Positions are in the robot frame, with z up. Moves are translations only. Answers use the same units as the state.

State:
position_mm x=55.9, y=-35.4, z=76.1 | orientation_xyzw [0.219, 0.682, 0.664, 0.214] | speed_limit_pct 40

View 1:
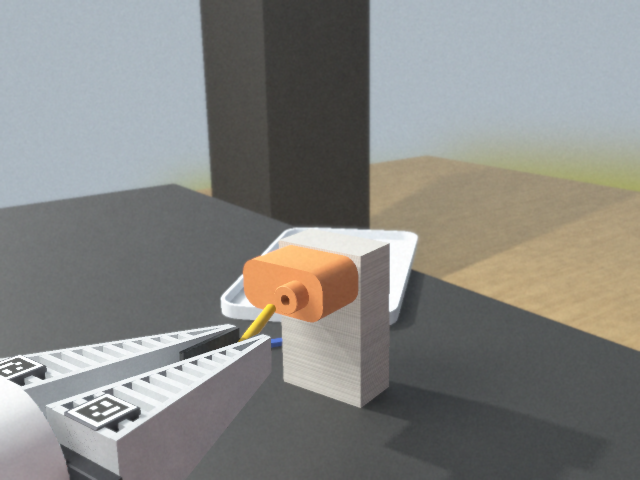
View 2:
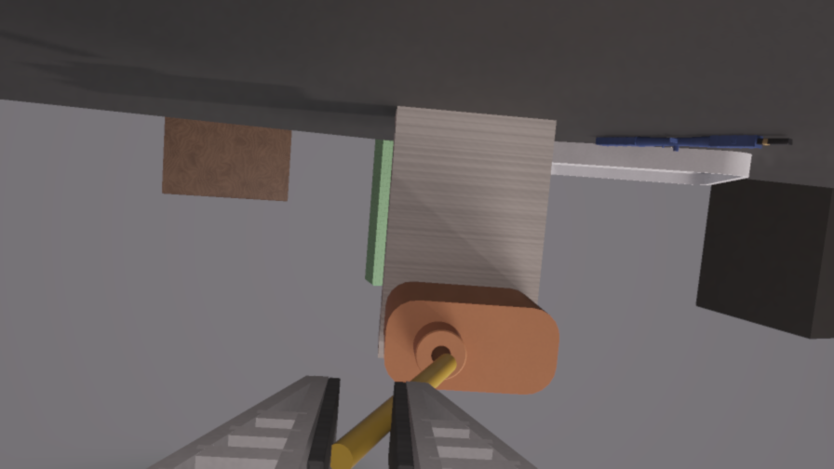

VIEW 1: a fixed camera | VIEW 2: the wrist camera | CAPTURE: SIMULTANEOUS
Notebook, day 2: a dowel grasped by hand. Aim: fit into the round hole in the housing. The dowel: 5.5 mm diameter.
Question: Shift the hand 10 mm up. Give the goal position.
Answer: x=55.9, y=-35.4, z=86.1
